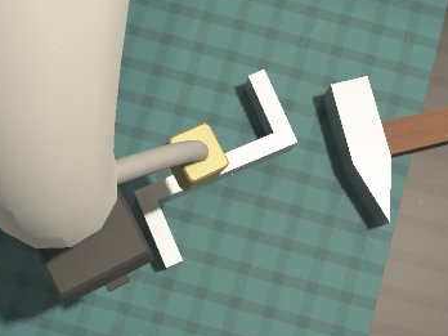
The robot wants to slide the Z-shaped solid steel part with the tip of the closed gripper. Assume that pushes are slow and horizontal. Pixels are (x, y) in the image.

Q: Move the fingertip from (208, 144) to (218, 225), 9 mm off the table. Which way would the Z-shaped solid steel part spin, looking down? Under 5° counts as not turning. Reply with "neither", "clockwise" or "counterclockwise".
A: neither
